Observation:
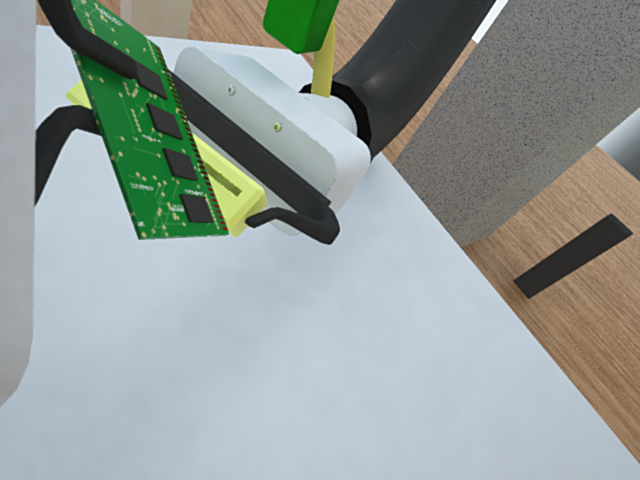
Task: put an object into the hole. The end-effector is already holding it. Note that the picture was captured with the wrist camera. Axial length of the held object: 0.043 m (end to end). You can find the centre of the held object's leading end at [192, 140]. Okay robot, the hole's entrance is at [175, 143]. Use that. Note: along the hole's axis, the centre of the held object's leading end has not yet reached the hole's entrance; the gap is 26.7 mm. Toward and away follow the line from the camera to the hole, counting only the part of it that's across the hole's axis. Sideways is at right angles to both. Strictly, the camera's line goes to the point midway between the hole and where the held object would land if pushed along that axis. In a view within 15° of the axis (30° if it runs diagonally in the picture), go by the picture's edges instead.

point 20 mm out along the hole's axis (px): [157, 116]
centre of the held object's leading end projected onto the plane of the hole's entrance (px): [210, 172]
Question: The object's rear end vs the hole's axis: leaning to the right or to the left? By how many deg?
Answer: left, 21°
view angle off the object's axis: 33°
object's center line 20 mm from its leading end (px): [155, 124]
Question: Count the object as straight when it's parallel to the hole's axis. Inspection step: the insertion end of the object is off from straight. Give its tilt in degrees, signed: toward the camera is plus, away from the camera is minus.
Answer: -5°
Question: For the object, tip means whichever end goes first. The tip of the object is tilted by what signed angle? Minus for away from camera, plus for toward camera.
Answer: -5°
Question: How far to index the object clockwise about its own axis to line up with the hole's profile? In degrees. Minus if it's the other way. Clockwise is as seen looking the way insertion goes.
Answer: -31
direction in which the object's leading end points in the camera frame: [0.23, -0.01, 0.97]
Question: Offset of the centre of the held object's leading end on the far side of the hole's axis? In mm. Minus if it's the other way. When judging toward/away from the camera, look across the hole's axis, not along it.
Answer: -19.5
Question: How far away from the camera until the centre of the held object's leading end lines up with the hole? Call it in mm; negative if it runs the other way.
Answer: +19.5
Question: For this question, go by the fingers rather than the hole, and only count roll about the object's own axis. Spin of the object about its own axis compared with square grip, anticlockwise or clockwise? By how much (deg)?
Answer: anticlockwise, 23°
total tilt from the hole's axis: 22°
